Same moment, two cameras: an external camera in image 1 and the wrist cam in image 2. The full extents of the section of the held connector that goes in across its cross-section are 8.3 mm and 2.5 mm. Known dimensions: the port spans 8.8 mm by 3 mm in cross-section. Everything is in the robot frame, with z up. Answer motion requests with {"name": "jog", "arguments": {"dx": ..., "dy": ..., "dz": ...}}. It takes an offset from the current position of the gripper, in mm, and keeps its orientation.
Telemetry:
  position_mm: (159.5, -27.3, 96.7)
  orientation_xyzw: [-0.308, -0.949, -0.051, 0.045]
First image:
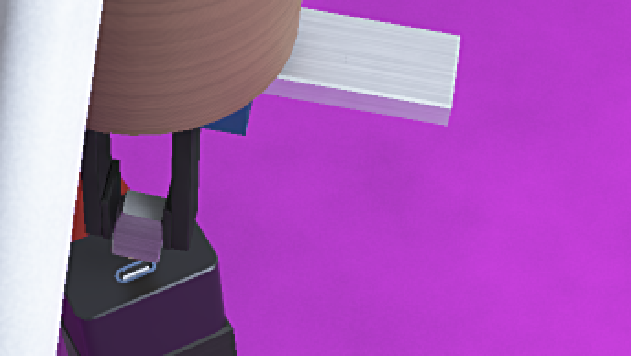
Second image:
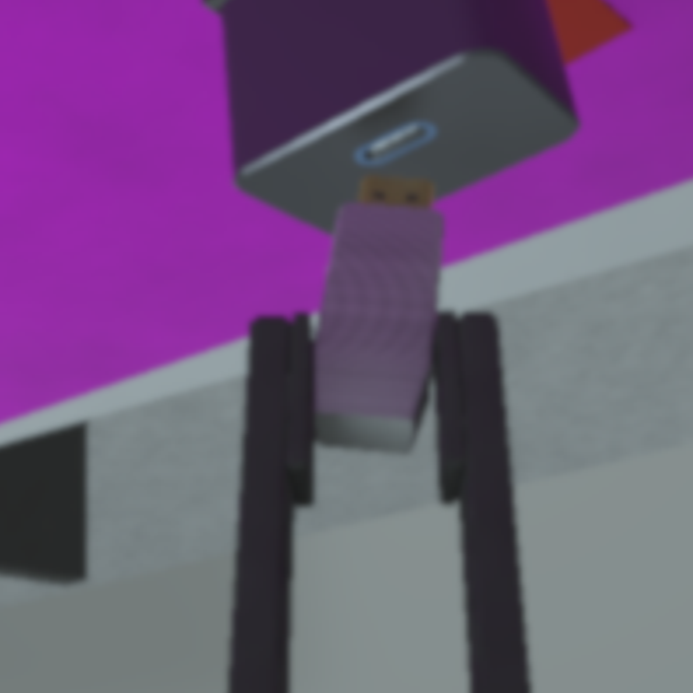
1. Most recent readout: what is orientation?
[-0.308, -0.949, -0.051, 0.045]
